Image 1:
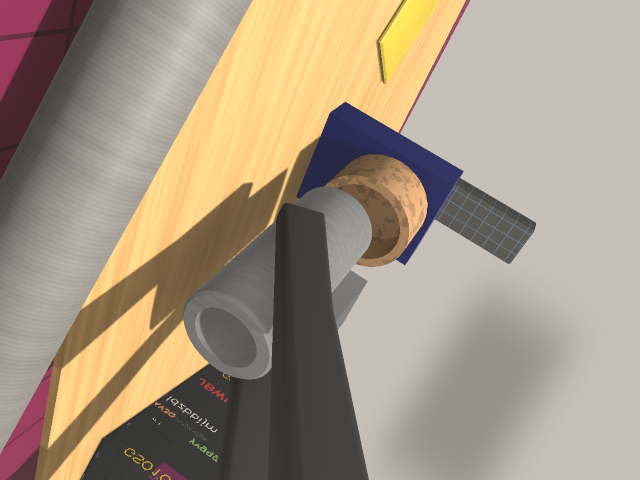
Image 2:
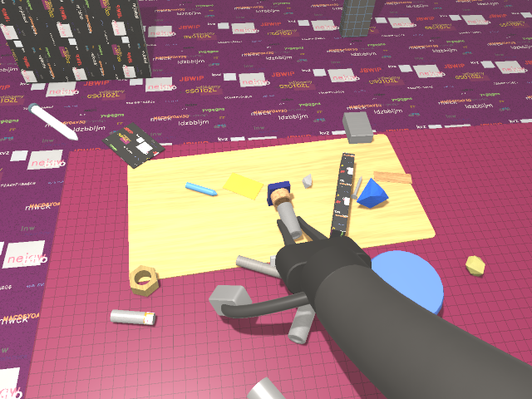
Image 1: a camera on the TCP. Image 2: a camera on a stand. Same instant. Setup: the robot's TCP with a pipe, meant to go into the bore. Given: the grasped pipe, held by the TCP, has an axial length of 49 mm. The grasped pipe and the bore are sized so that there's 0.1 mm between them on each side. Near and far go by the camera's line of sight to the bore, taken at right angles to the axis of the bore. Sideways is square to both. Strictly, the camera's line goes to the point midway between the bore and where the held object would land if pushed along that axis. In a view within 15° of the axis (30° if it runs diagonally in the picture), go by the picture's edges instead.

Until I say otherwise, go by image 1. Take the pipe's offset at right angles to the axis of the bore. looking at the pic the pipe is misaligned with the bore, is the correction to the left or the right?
to the right

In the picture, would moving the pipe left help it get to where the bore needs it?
No

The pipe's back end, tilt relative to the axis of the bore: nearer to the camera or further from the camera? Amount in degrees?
Further, 1°

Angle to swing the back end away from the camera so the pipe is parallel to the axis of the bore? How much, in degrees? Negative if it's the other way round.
-1
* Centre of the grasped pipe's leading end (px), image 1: [333, 224]
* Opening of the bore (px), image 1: [360, 222]
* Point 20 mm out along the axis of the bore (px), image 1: [326, 260]
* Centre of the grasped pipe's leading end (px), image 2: [284, 206]
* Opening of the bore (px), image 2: [282, 202]
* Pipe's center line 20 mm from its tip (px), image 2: [288, 218]
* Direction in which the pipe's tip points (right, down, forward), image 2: [-0.26, -0.77, 0.58]
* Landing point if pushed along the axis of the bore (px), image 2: [283, 204]
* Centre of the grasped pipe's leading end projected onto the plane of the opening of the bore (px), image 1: [340, 217]

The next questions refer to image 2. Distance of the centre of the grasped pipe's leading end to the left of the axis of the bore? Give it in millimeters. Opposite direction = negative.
0
